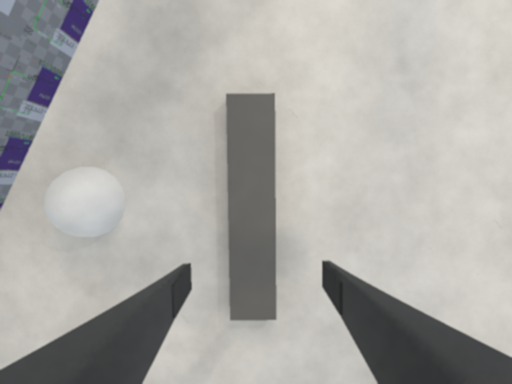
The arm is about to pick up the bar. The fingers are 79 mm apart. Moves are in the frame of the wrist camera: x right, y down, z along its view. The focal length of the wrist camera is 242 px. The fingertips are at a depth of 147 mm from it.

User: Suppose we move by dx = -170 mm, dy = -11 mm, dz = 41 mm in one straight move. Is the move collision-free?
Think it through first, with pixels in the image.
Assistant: Path of the gripper's tip: (256, 274) to (36, 242)
Height above the table: 76 mm to 34 mm
Nothing is in the way.
Answer: Yes
